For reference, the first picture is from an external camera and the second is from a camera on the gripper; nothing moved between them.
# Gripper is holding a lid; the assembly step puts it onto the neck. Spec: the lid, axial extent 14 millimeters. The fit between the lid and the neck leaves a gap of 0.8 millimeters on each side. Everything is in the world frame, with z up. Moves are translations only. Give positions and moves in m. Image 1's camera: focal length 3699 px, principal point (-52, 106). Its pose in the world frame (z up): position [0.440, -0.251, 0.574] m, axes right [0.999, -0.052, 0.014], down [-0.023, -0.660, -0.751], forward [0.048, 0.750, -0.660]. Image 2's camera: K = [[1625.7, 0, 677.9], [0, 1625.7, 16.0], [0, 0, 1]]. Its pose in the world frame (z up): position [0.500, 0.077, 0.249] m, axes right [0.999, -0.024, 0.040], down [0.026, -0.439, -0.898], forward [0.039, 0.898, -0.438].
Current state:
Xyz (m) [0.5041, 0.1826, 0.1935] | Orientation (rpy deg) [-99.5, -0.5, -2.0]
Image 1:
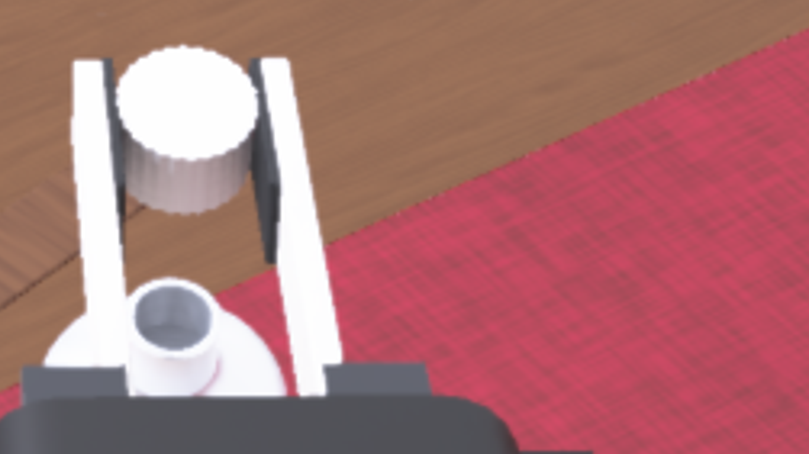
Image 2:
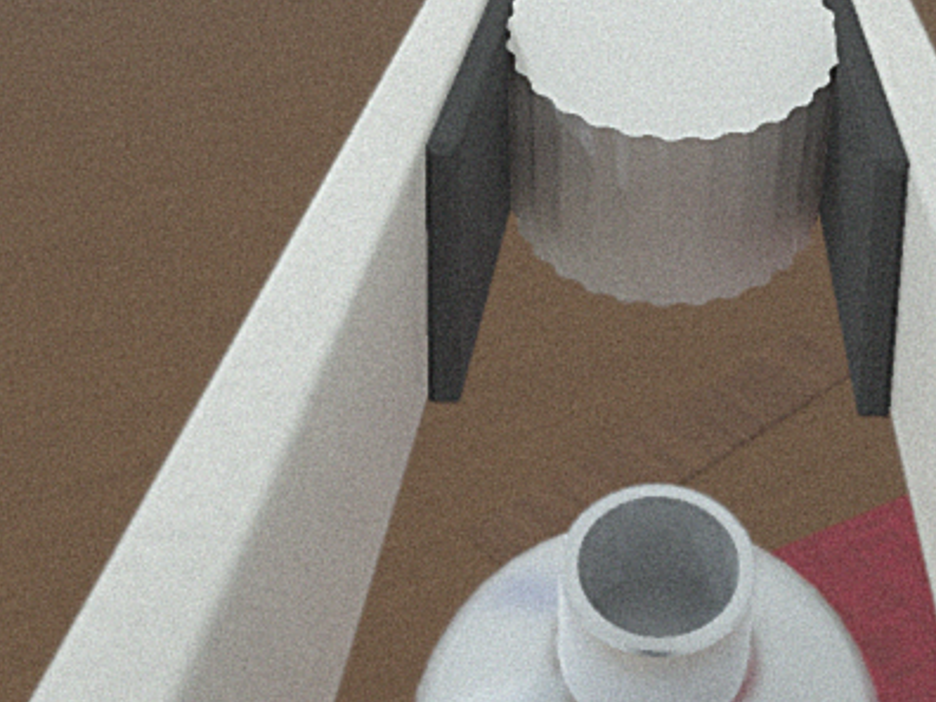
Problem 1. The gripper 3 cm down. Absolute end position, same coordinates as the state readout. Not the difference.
[0.5041, 0.1826, 0.1635]
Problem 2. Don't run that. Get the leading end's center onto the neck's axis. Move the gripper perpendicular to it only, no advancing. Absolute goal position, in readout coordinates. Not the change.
[0.5049, 0.1768, 0.1924]
